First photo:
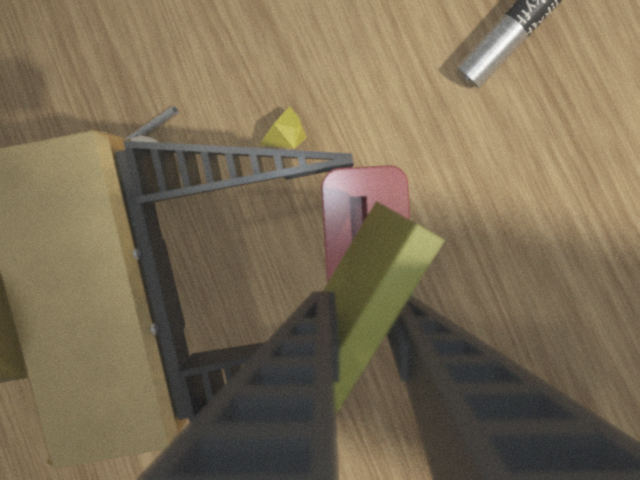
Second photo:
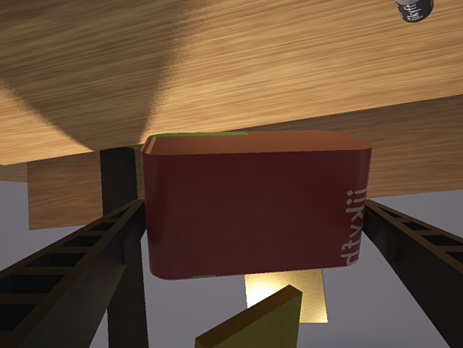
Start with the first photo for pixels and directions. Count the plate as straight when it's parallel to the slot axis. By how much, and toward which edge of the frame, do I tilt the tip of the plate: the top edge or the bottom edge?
2° toward the bottom edge

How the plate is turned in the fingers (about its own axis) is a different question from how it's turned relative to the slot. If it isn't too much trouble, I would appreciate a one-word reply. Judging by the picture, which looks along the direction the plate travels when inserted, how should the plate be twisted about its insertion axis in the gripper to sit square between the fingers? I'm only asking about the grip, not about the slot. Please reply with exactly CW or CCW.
CCW

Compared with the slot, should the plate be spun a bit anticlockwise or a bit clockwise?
anticlockwise

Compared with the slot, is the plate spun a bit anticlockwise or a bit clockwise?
clockwise

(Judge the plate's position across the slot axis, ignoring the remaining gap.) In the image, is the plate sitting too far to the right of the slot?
No

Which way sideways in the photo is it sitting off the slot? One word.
left

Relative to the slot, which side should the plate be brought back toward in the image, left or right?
Right
